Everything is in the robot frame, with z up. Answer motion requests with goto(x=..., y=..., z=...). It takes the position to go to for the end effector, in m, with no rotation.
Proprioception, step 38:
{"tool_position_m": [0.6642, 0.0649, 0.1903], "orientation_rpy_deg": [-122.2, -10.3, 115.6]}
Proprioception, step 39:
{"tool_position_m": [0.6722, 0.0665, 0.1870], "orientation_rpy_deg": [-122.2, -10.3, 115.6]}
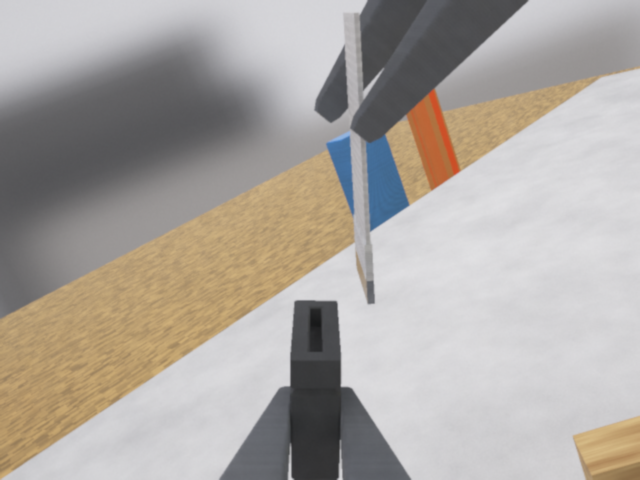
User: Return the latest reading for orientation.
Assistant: [-122.2, -10.3, 115.6]

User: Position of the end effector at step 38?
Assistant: [0.6642, 0.0649, 0.1903]
